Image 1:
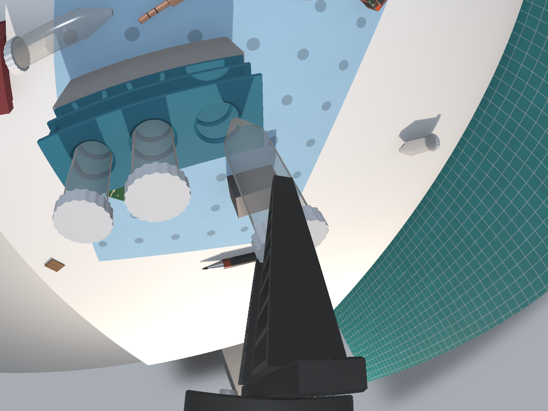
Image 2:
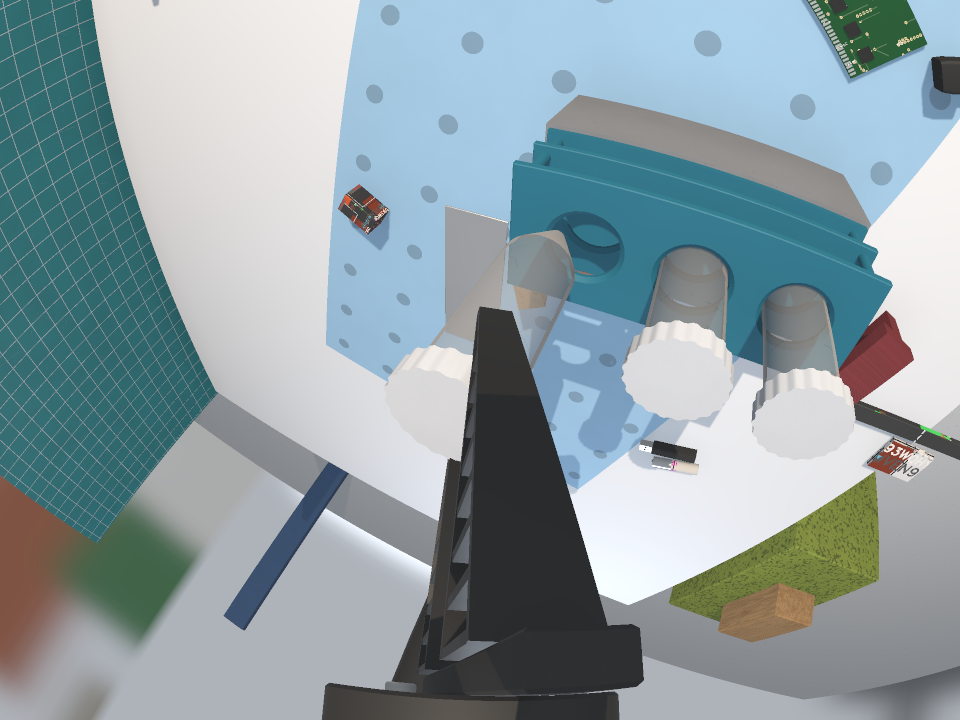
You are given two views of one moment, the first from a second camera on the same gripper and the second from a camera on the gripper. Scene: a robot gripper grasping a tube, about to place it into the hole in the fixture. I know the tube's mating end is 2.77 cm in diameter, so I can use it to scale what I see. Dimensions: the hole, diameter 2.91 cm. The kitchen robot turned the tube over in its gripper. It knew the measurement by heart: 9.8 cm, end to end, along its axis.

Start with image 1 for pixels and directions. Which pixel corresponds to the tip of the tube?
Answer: (235, 121)
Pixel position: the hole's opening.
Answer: (218, 122)
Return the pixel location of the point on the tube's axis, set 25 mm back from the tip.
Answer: (246, 143)
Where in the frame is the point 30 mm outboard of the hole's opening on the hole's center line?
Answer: (229, 148)
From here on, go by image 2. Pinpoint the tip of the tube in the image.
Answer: (556, 237)
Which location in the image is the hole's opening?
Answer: (583, 248)
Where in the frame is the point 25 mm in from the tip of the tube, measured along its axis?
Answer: (536, 269)
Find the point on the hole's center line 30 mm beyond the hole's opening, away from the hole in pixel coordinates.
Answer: (561, 292)
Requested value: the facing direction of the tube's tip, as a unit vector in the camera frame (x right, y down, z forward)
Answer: [0.40, -0.64, 0.65]
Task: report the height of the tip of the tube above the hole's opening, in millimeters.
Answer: 0.3
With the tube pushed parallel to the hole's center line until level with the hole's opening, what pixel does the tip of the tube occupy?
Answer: (556, 237)
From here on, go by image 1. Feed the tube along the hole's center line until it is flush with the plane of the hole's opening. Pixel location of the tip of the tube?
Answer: (235, 121)
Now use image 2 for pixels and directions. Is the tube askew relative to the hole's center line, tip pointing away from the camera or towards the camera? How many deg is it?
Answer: 3.0° away
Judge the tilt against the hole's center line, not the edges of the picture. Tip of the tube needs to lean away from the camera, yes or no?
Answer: No
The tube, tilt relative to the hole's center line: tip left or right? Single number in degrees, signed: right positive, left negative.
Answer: 0.0
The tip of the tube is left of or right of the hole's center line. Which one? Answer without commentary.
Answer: left
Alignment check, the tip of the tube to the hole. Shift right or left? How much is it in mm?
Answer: 11.4 mm right
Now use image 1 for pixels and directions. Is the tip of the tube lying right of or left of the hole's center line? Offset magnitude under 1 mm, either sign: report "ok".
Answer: right
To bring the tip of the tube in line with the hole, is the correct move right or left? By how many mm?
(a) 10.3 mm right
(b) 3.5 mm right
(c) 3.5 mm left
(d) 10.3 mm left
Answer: d
